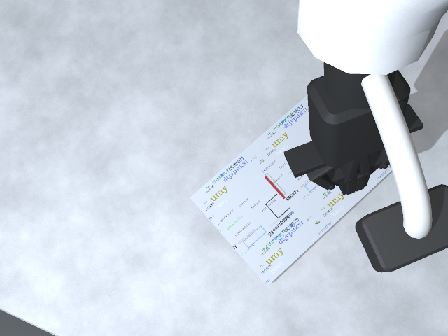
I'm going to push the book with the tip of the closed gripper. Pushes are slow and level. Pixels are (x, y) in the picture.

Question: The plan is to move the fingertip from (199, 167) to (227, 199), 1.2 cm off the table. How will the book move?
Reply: It slides, and turns counterclockwise by about 15° (seen from above).
